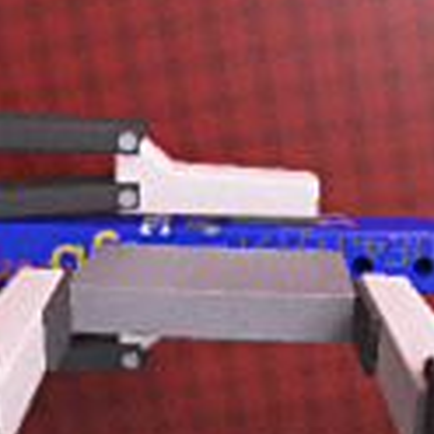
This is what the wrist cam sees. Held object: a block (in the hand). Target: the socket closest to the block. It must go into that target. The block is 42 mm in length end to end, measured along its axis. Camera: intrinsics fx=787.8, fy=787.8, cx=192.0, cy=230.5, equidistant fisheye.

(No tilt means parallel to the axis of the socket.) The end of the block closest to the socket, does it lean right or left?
It leans right.
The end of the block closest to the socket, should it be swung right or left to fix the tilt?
It should be swung left.
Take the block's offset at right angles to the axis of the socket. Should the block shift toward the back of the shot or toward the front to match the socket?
Toward the back
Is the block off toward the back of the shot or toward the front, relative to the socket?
Toward the front
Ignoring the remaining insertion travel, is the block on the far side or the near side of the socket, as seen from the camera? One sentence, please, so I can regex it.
It is on the near side.
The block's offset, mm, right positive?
-14.1 mm
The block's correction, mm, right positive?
14.1 mm
